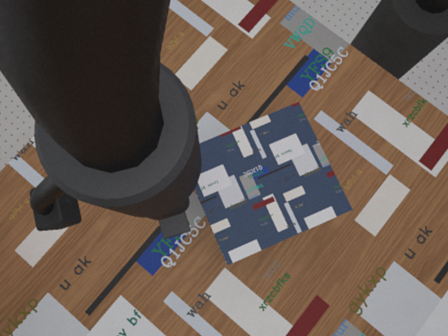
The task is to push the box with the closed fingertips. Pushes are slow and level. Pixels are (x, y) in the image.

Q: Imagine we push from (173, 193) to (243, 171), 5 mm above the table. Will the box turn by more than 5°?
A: Yes.
